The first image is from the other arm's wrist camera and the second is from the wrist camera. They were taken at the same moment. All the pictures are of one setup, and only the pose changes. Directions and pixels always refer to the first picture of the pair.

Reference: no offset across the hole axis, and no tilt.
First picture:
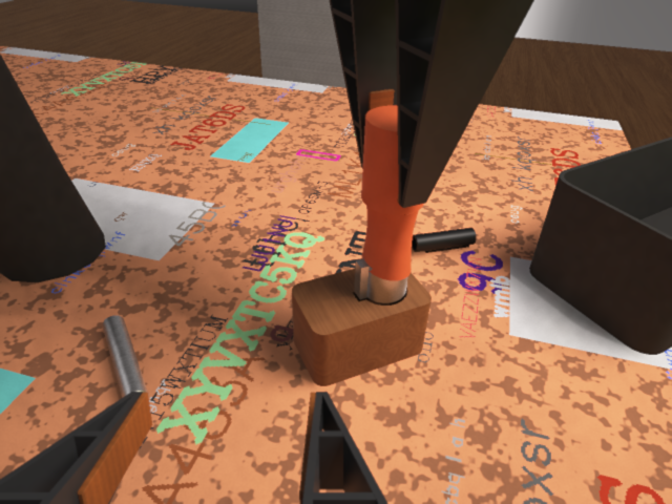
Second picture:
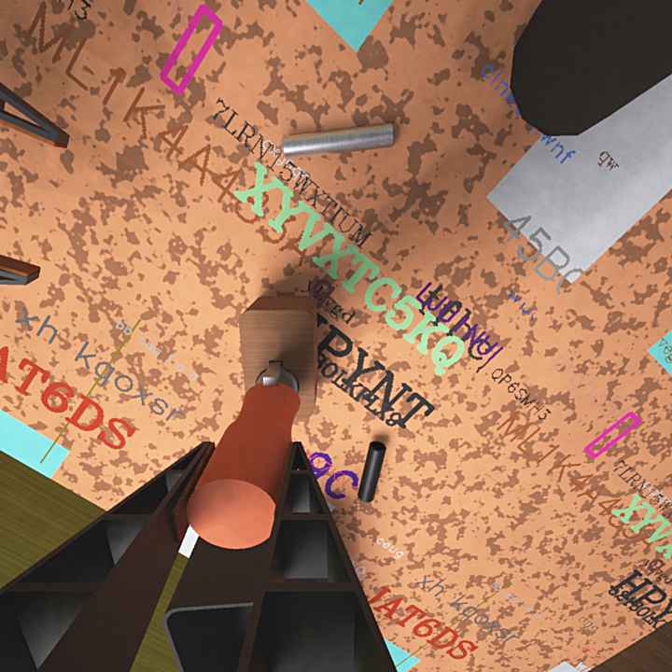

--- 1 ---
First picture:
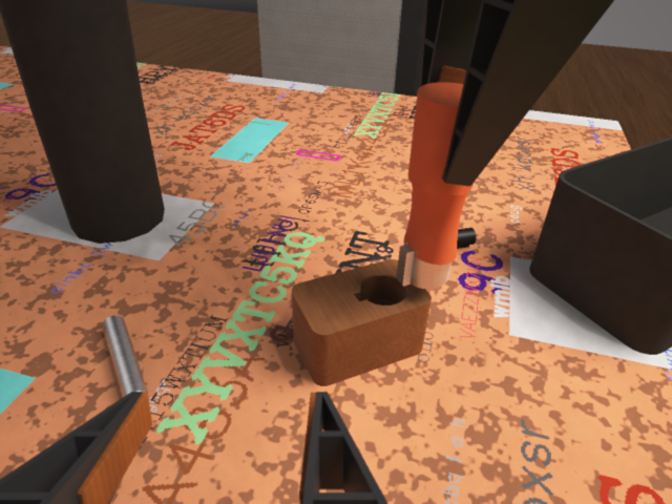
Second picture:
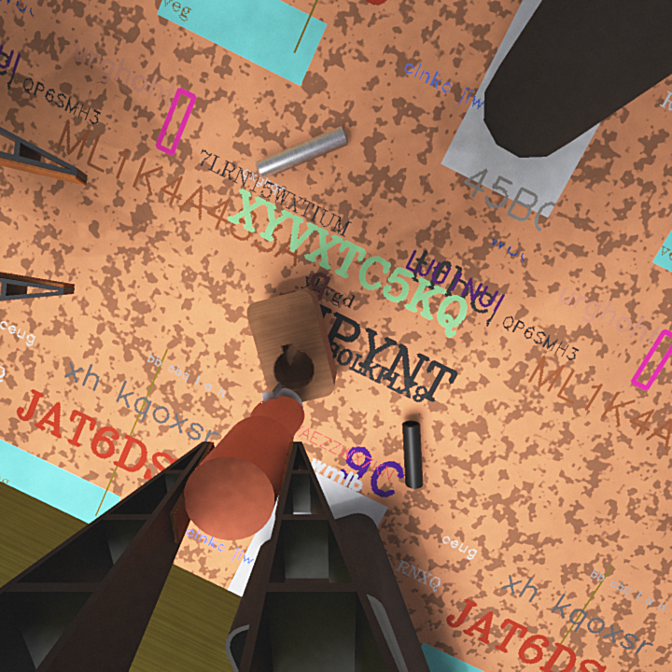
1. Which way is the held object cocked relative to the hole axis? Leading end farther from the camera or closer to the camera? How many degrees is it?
0.1 deg closer
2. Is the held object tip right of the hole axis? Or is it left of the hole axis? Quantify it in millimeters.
19.7 mm right
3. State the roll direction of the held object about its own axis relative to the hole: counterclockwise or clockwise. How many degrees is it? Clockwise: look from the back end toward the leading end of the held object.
2.7 deg counterclockwise
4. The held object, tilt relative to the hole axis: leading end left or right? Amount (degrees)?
0.1 deg right
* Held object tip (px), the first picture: (425, 274)
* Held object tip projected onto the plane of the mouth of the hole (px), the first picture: (422, 291)

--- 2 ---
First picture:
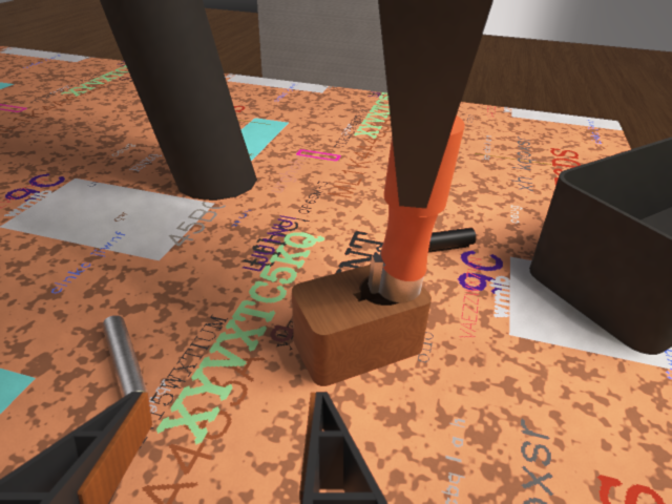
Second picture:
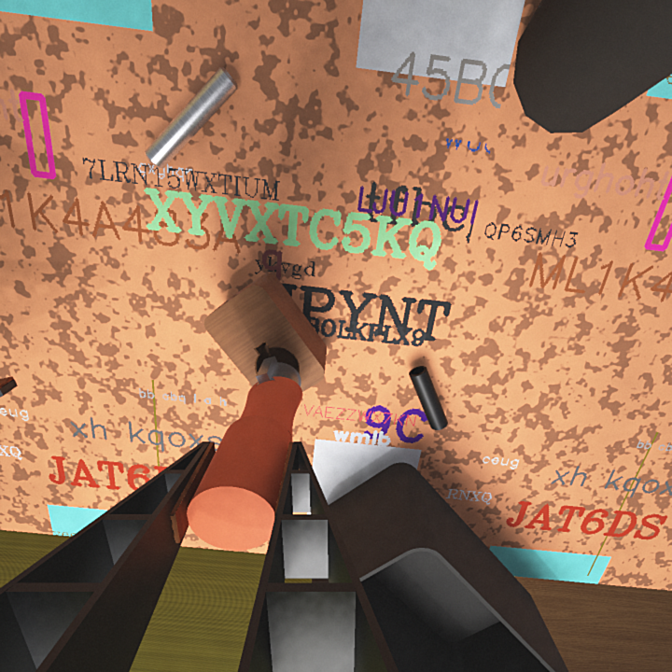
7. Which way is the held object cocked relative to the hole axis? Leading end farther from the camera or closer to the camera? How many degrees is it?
1.2 deg farther
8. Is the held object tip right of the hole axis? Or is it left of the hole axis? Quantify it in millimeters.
7.3 mm right
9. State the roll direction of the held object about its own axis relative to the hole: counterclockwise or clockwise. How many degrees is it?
13.9 deg clockwise
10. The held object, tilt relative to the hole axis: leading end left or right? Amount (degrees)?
2.7 deg left
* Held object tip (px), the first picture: (398, 287)
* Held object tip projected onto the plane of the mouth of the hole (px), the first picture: (397, 288)

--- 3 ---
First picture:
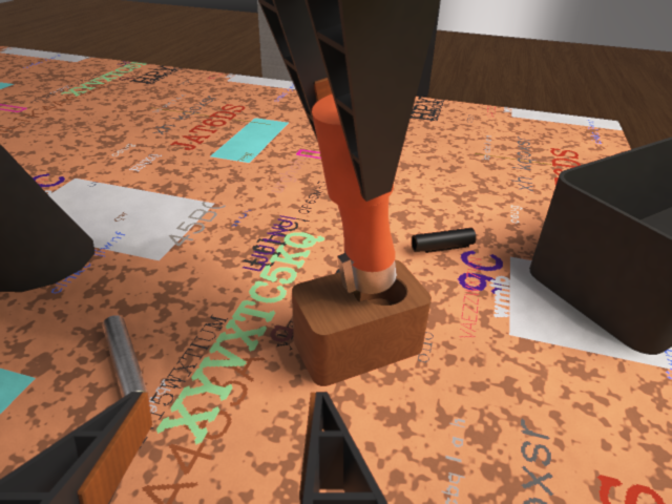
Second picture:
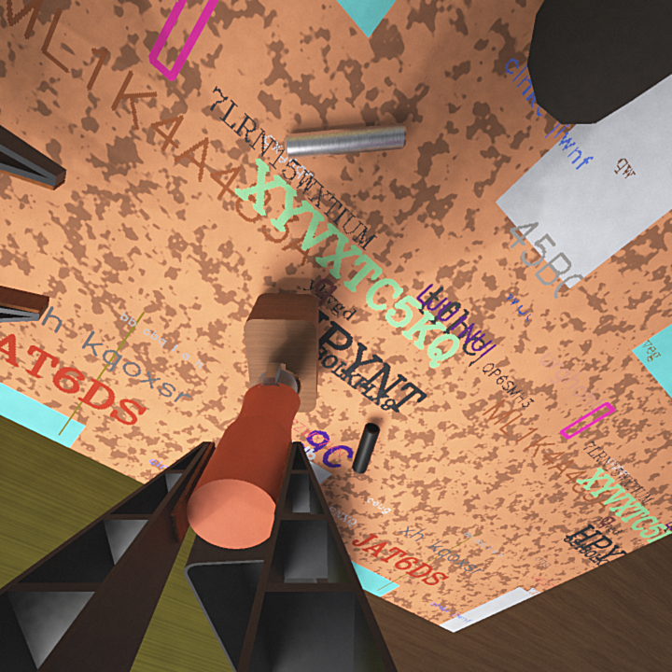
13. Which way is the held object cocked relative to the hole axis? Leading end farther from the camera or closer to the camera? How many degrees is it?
6.1 deg farther
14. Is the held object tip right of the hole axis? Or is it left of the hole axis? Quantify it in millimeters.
5.8 mm left
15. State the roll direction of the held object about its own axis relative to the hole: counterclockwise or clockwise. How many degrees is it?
1.5 deg counterclockwise
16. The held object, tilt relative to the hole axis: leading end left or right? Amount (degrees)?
8.9 deg right
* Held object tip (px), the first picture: (372, 277)
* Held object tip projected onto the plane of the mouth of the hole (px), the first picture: (371, 293)

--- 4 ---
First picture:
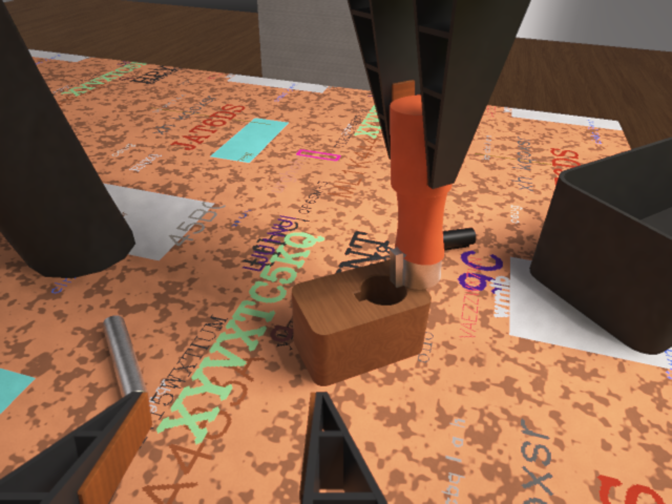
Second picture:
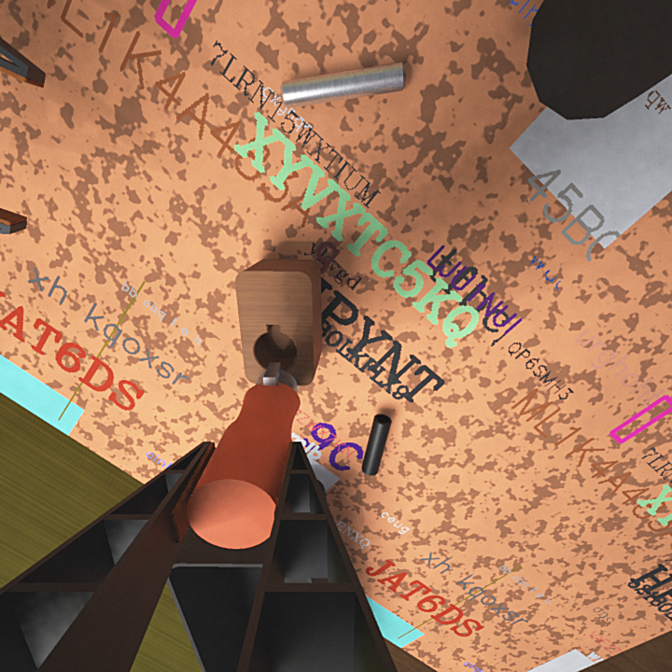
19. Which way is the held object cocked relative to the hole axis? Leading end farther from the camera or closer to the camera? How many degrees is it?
2.2 deg closer
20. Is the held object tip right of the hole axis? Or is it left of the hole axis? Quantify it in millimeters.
17.0 mm right
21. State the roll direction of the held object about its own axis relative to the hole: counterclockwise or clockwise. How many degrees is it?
0.0 deg
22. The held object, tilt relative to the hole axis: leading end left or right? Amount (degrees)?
5.4 deg right
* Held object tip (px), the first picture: (418, 276)
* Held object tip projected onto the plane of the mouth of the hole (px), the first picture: (417, 279)

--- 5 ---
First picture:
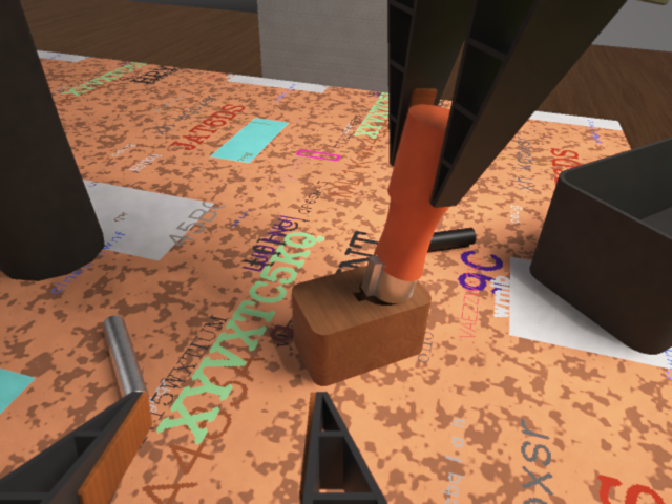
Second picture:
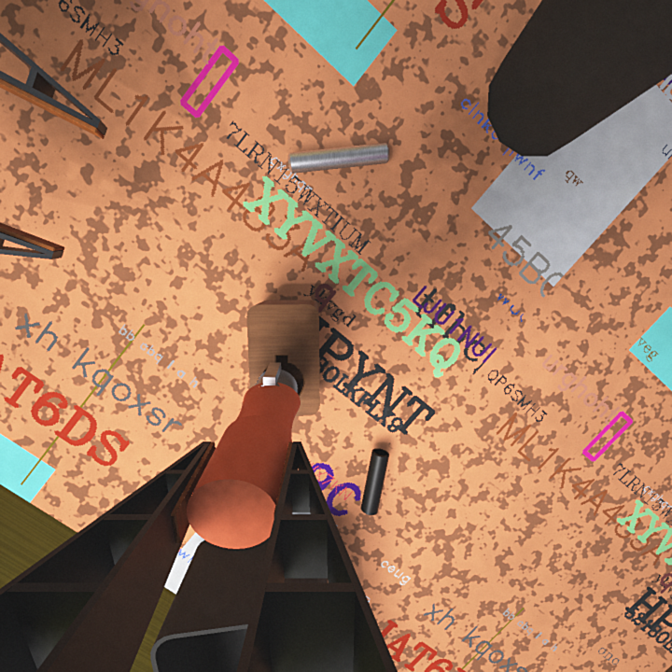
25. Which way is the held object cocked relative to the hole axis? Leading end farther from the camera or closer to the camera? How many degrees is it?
2.2 deg closer
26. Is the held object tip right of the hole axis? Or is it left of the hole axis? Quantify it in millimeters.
3.1 mm right
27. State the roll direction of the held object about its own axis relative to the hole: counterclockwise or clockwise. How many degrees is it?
0.0 deg
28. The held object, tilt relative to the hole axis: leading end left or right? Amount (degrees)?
8.8 deg left
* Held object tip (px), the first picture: (389, 288)
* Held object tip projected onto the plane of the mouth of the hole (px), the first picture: (389, 291)
